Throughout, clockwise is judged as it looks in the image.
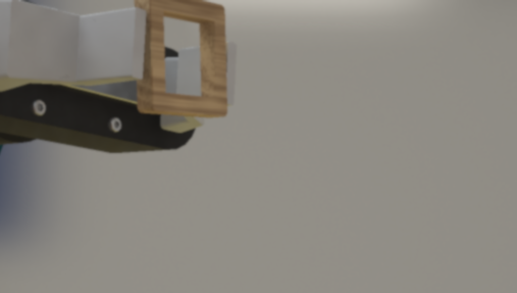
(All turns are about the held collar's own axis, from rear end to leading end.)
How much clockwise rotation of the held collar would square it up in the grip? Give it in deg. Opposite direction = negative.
7
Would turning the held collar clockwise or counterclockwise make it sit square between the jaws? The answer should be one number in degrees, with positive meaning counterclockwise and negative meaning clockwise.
-7
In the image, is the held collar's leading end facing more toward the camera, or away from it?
Toward
